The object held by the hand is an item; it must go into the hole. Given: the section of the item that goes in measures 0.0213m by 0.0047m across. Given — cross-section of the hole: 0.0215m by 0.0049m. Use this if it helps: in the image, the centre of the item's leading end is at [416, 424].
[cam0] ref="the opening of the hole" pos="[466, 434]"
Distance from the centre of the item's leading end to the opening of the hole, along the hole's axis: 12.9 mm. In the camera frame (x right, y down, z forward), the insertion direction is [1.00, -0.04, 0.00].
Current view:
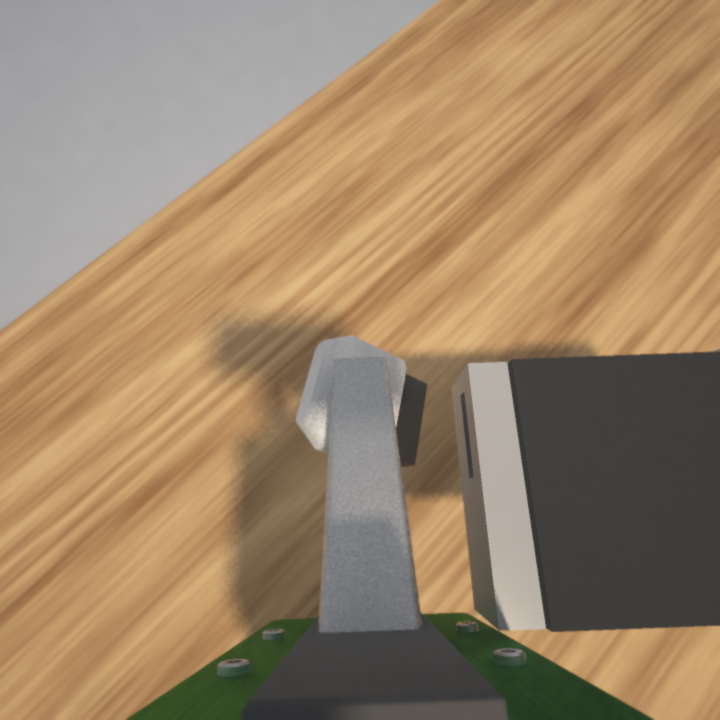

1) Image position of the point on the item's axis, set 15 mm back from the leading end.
[366, 403]
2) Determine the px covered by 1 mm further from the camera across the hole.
0.9
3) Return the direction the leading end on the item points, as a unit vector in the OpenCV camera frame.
[0.83, 0.39, 0.39]
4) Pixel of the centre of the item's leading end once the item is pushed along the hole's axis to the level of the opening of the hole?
[468, 422]
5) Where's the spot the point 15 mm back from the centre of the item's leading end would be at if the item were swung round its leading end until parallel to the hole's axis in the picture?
[355, 427]
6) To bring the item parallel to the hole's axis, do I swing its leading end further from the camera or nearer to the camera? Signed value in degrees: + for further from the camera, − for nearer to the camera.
-29
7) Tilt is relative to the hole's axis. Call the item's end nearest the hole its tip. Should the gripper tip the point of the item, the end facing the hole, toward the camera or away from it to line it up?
Toward the camera
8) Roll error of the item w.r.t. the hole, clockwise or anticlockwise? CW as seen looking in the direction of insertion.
anticlockwise
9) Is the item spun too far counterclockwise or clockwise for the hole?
Counterclockwise
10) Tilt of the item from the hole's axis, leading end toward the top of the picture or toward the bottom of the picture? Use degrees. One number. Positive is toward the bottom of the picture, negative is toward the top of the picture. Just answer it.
21
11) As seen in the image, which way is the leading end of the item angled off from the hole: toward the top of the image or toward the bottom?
bottom
